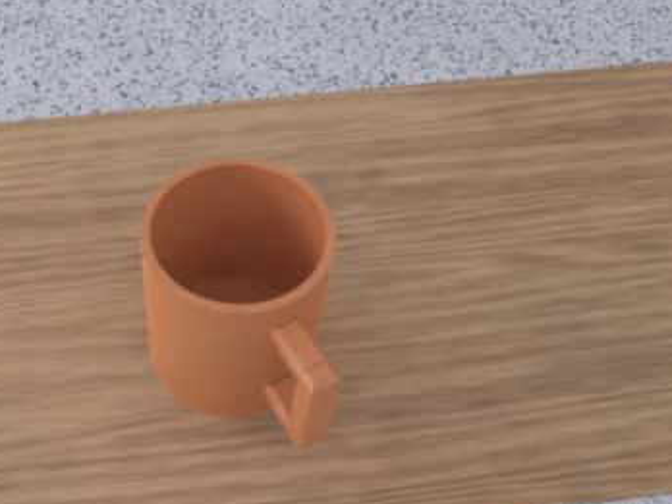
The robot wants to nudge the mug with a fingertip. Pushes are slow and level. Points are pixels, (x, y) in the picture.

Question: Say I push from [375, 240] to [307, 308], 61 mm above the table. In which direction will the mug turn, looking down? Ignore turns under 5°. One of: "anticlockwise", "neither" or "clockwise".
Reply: clockwise
